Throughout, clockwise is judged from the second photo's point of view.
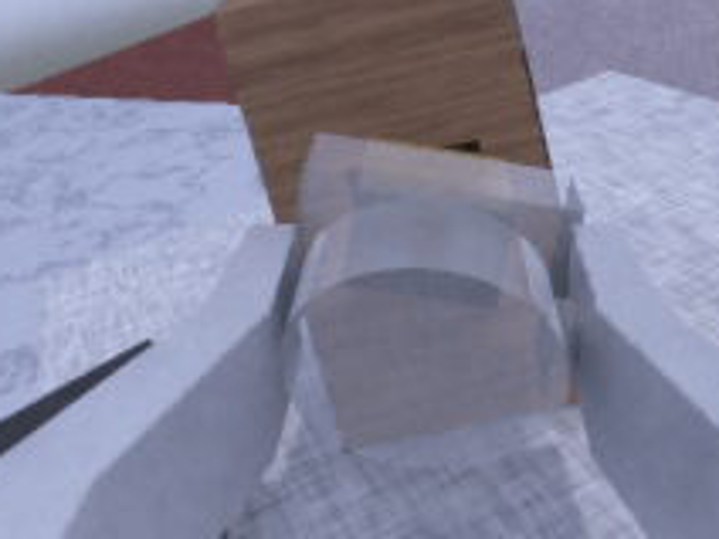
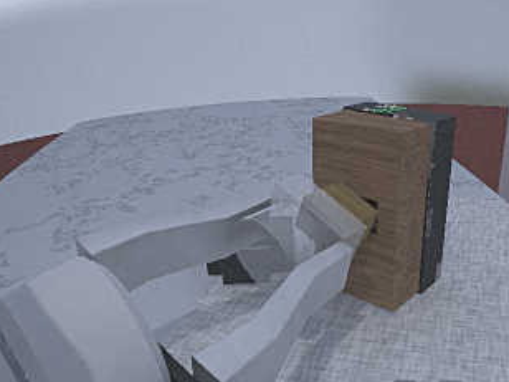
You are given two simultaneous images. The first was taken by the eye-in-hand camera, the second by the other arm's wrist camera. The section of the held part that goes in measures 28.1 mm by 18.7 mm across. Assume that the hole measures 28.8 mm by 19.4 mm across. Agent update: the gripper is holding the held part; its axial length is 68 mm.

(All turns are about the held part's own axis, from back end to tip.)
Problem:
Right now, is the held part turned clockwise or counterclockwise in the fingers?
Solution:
Clockwise

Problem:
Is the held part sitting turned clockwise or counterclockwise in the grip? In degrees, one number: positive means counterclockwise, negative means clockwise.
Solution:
-10
